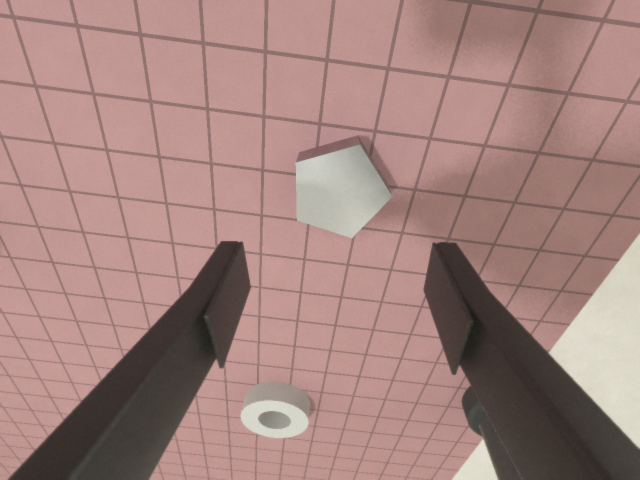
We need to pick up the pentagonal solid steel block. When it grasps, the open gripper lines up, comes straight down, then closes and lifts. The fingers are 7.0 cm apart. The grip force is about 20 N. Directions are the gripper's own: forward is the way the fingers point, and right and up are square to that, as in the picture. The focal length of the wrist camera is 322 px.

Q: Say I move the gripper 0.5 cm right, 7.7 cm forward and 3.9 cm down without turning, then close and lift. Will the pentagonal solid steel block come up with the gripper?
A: No

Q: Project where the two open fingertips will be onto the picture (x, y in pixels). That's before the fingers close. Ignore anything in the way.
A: (290, 243) and (397, 243)
